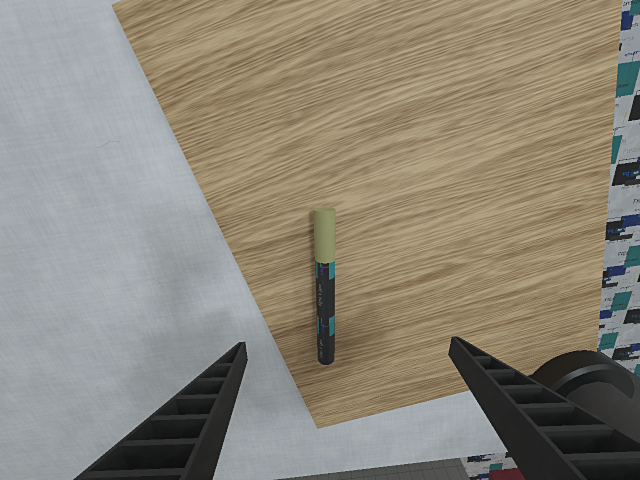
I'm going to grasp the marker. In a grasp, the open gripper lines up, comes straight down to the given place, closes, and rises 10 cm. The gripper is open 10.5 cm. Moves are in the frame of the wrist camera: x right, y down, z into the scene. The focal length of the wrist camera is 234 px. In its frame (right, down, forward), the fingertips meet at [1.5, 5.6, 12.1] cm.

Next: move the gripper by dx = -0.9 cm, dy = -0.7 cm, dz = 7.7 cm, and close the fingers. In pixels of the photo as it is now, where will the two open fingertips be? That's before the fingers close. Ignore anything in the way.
[264, 298] and [389, 296]

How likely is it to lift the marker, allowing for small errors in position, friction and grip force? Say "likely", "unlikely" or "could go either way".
likely
